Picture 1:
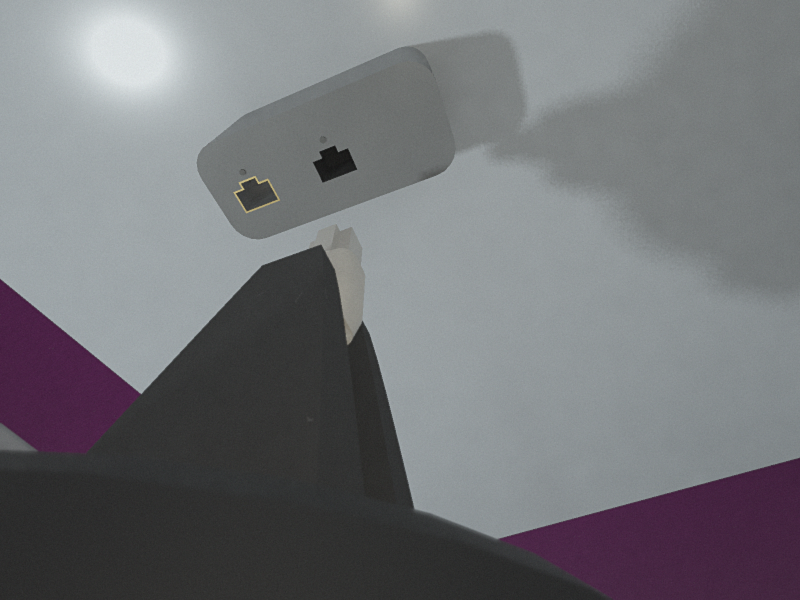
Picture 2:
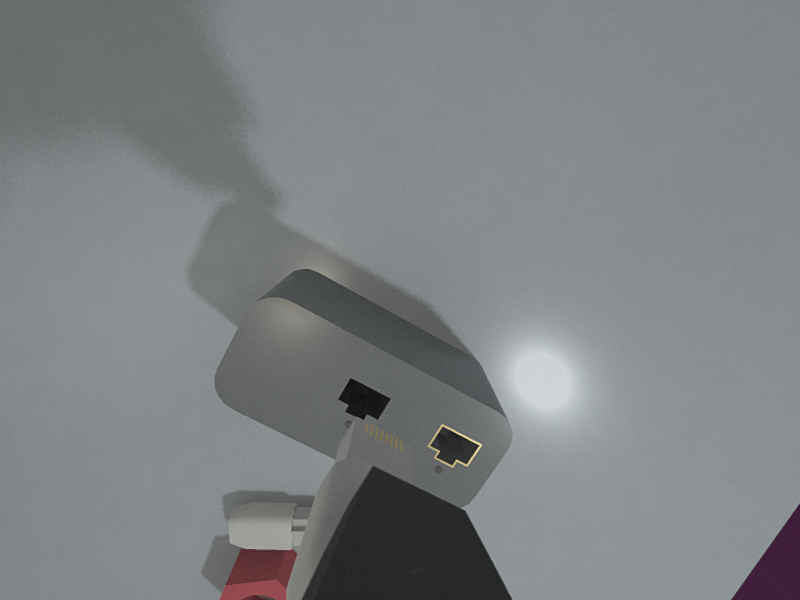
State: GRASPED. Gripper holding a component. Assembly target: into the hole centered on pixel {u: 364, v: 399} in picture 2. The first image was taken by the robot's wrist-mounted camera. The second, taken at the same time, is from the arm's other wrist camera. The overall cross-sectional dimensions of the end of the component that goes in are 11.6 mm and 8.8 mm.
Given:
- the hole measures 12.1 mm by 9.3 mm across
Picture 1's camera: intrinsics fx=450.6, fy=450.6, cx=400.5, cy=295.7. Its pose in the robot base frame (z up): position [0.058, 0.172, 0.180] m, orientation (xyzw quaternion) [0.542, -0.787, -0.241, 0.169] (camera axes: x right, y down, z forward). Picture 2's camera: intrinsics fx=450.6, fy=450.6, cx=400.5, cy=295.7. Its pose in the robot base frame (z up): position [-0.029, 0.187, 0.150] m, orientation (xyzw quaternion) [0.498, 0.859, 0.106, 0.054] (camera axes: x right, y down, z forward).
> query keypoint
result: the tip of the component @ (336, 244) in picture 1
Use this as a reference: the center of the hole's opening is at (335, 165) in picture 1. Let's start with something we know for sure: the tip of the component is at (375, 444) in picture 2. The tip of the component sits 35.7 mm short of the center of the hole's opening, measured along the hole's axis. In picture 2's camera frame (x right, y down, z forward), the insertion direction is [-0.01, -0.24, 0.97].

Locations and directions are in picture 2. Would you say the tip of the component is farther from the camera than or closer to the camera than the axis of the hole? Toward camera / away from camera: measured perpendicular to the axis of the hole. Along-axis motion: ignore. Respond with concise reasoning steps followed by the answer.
Picture 2: leading end at (375, 444), hole at (364, 399)
Picture 1: leading end at (336, 244), hole at (335, 165)
Let g be the gap along the axis, d the offset away from picture 2's camera, and s the offset to the right in picture 2
s ≈ 3.5 mm
In picture 2 it looks 7.8 mm out along the axis: 0.45 g + 0.89 d - 0.03 s = 7.8
In picture 1 it looks 18.3 mm out along the axis: 0.33 g - 0.36 d + 0.87 s = 18.3
Solving: g = 36.0 mm, d = -9.3 mm
Answer: Closer
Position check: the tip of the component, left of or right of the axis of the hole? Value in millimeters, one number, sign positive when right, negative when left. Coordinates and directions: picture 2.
3.5
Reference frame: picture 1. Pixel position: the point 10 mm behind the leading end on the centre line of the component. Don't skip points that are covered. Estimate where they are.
(333, 263)
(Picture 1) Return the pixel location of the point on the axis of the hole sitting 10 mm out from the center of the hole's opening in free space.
(331, 176)
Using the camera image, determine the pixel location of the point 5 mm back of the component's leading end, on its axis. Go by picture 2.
(373, 460)
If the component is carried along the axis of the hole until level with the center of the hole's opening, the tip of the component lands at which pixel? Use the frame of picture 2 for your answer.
(381, 368)
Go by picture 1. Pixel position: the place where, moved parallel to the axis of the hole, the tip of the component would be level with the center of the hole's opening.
(349, 193)
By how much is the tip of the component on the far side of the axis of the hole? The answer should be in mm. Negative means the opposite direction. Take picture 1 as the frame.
7.2
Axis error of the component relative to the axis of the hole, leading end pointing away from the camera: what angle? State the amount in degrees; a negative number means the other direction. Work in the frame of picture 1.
2
